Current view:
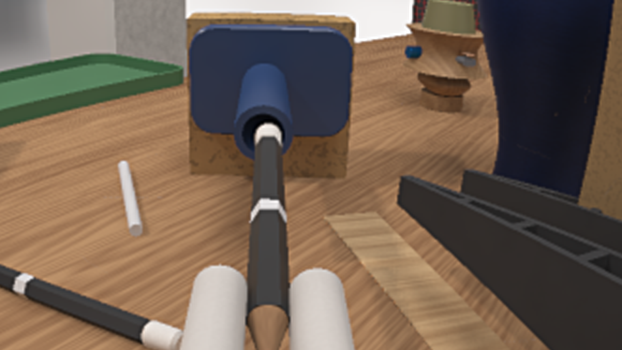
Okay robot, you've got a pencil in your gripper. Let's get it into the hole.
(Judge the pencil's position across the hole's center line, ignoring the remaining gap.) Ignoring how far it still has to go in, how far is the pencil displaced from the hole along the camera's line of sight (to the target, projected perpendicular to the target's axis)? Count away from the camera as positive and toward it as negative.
-1.4 mm
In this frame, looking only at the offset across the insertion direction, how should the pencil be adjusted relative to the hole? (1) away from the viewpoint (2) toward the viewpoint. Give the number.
1
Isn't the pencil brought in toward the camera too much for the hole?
Yes
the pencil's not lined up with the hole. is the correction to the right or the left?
to the left
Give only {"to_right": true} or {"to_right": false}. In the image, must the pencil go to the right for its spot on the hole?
{"to_right": false}
